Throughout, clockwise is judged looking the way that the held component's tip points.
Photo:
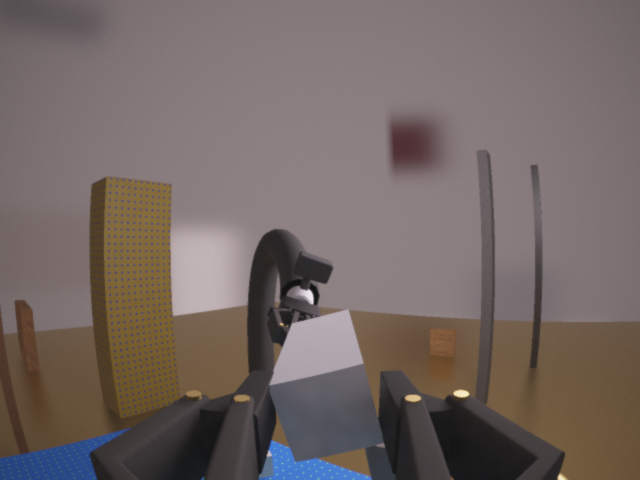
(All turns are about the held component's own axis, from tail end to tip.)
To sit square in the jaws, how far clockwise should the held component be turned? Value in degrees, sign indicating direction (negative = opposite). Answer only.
15
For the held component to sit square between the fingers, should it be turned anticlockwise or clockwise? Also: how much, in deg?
Clockwise, 15 degrees
